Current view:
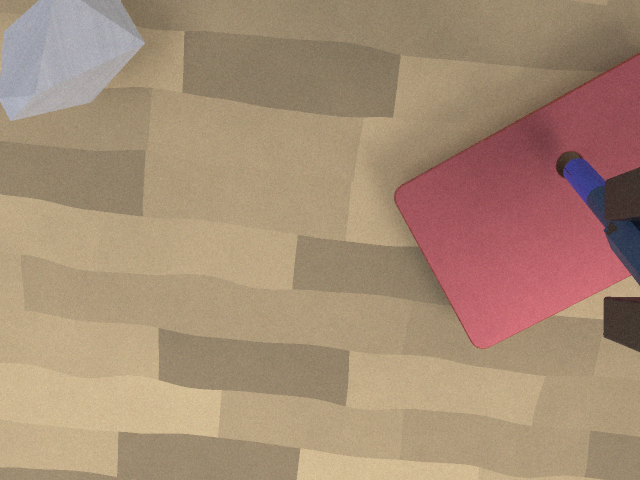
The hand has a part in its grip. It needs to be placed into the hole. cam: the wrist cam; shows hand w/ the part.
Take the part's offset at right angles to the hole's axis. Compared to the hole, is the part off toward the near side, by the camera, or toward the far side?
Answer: Toward the near side, 1.5 mm.

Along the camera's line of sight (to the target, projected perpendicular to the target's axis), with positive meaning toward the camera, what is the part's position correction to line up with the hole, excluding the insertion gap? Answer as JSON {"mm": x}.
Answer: {"mm": -1.5}

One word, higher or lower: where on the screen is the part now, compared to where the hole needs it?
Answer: lower

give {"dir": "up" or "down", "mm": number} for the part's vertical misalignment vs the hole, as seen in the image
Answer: {"dir": "down", "mm": 0.9}

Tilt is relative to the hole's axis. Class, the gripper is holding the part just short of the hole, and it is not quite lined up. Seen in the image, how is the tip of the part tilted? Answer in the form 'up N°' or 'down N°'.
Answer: up 16.7°
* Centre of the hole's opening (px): (570, 165)
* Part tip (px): (575, 169)
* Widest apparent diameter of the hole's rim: 28 px
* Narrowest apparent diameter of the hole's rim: 25 px
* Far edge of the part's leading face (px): (588, 172)
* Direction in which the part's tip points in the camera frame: [0.04, -0.49, 0.87]
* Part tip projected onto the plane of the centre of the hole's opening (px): (564, 167)
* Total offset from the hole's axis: 1.7 mm
